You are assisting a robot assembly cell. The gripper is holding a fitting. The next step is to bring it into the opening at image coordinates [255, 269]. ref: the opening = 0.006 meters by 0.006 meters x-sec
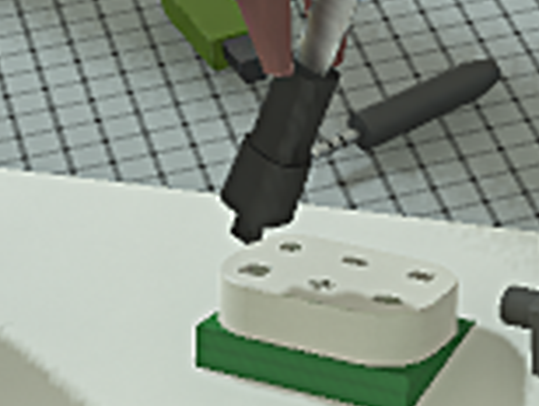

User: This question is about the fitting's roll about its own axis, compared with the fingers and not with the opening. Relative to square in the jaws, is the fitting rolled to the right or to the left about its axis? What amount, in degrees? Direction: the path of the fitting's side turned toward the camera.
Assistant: Can't tell exactly from this view: somewhere between 23° left and 39° right. A closer look or another angle would help.
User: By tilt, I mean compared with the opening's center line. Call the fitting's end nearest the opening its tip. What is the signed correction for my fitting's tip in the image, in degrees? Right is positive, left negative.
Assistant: 17°
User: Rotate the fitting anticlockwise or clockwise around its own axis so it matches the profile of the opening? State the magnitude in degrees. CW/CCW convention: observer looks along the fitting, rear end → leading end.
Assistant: Hard to tell from this view: probably between 26° clockwise and 36° anticlockwise. A closer look or another angle would help.
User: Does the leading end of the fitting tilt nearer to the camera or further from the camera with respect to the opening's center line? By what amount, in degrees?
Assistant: 10° further
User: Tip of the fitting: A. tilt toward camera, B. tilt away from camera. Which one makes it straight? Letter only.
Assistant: A
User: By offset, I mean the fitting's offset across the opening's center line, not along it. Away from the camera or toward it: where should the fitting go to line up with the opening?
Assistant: Away from it
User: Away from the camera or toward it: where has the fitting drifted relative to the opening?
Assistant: Toward it
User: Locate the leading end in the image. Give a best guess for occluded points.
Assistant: (245, 236)
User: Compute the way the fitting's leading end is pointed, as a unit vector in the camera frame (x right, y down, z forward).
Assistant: [-0.37, 0.79, 0.48]
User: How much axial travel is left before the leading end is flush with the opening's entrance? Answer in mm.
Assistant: 10 mm
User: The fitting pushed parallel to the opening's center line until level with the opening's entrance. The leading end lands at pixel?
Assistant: (244, 278)
